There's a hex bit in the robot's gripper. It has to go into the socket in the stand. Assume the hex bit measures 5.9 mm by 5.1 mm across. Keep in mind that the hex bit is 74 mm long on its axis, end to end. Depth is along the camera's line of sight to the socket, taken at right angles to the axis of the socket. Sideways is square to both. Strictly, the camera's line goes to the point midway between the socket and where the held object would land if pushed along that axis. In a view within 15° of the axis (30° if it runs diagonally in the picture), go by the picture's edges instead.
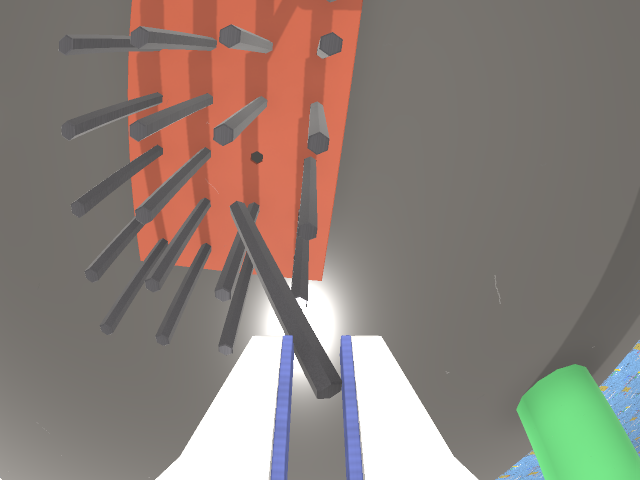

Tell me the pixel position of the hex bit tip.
(237, 207)
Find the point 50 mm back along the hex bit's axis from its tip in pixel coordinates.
(286, 308)
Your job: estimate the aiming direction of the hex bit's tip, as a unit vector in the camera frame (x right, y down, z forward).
[-0.39, -0.53, 0.75]
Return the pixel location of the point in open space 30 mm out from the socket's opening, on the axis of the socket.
(244, 179)
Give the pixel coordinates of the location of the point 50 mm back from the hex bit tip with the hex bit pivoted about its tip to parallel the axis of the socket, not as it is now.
(195, 299)
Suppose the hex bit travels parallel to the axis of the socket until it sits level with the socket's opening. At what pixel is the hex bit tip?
(256, 169)
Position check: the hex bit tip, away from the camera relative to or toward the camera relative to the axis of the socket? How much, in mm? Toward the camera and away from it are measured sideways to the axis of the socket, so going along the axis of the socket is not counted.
away, 5.0 mm
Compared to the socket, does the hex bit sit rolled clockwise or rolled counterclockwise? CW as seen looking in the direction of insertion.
counterclockwise
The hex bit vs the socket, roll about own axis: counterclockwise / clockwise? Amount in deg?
counterclockwise, 7 degrees
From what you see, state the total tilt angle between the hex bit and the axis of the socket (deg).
24 degrees
